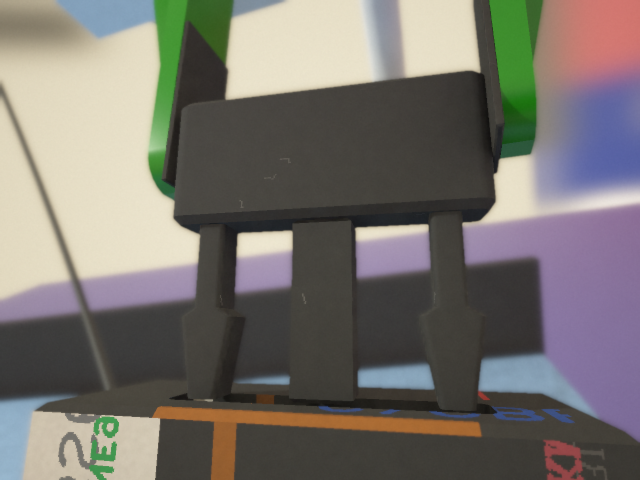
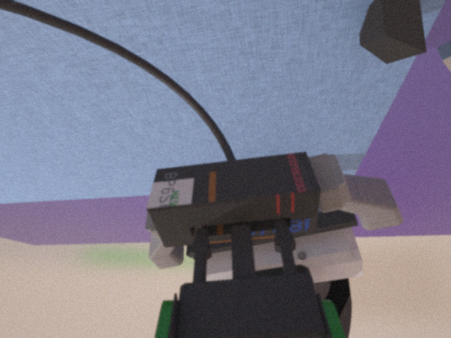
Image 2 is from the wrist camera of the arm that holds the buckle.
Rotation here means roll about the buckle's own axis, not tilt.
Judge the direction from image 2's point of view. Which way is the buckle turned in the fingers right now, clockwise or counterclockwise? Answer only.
counterclockwise
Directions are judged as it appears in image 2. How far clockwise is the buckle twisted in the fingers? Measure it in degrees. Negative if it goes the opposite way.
-8.0
